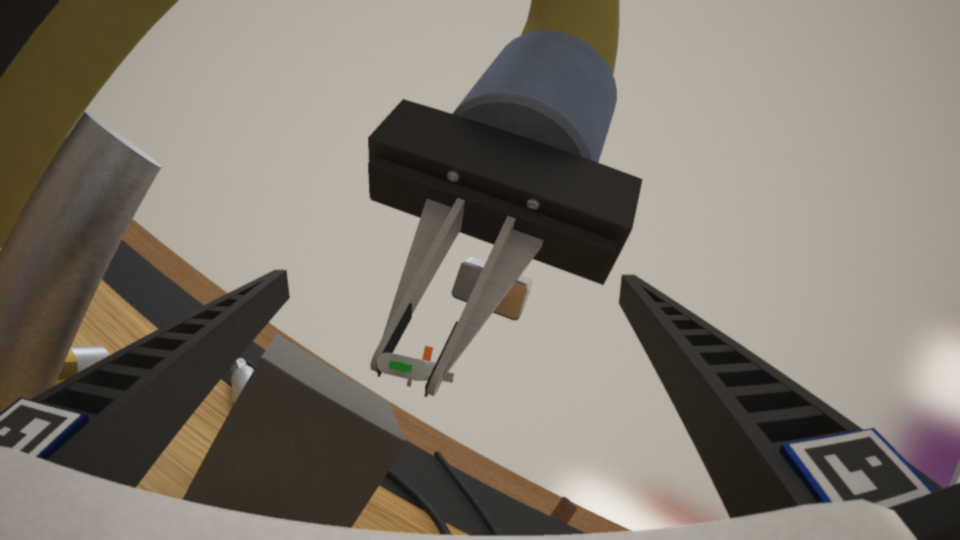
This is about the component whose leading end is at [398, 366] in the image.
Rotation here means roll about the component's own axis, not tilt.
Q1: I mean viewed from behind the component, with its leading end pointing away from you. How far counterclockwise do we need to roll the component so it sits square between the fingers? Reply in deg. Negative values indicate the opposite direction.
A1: 9.9

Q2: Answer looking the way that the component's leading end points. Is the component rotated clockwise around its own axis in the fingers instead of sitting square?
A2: Yes
